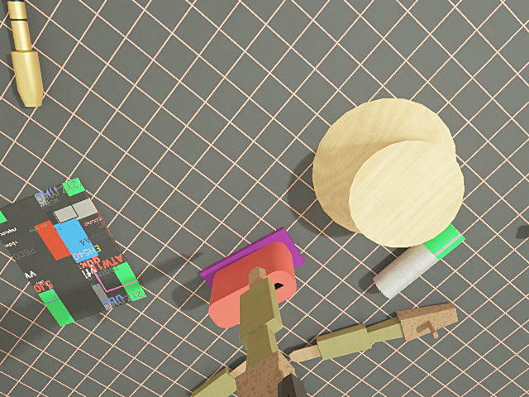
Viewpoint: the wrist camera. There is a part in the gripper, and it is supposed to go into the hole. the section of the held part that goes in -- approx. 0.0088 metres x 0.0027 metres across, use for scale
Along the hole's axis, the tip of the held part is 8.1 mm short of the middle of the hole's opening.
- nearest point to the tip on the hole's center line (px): [274, 297]
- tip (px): [254, 269]
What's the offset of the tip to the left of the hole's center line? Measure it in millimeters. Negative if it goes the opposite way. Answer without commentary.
8.4
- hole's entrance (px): [274, 287]
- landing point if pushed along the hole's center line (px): [255, 260]
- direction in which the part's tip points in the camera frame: [-0.06, -0.31, 0.95]
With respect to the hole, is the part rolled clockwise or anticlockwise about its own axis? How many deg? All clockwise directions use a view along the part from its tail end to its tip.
5 degrees anticlockwise
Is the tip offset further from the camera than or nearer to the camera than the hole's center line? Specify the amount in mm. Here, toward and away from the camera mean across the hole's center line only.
15.1 mm nearer
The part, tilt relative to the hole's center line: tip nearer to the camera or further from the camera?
further
